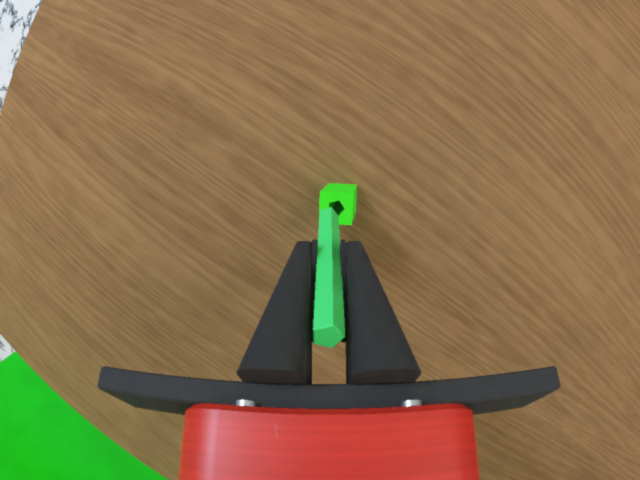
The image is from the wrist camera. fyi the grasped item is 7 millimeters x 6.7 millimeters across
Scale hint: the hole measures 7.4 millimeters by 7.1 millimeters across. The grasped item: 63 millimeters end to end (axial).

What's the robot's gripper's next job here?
Tilt the grasped item's back end 7° to the left and 12° toward the top of the picture, pivoting on its tip. Move the grasped item 2.8 mm toward the bottom of the picture. Then slide it straight in.
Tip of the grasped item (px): [328, 215]
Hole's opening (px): [336, 208]
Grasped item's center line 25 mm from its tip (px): [328, 249]
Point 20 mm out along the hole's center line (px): [330, 218]
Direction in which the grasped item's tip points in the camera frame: [0.00, -0.49, 0.87]
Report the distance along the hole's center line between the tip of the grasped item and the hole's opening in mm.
Unclear when looking along the axis: roughly 16 to 33 mm. A side view would help.
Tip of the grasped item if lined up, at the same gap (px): [327, 223]
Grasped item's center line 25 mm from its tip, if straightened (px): [316, 233]
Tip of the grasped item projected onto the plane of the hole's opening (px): [336, 202]
